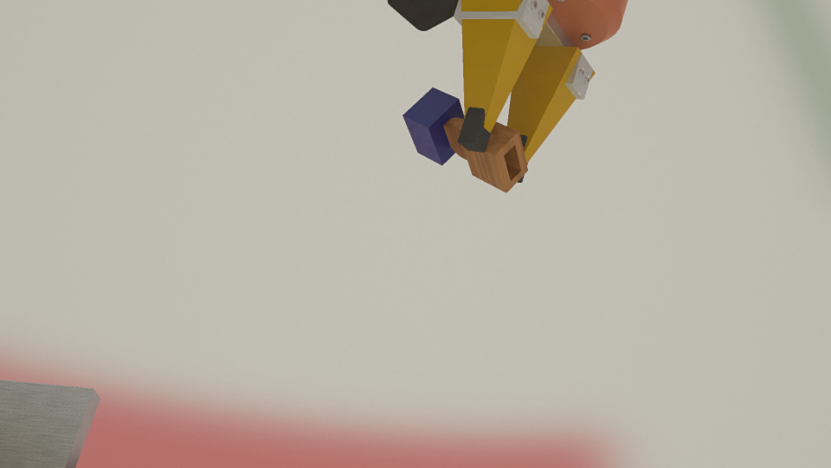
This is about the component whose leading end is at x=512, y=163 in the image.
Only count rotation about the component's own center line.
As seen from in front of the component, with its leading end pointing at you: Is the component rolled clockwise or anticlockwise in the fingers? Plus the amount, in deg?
Clockwise, 24 degrees
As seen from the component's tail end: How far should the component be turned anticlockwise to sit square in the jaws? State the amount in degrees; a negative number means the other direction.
-24
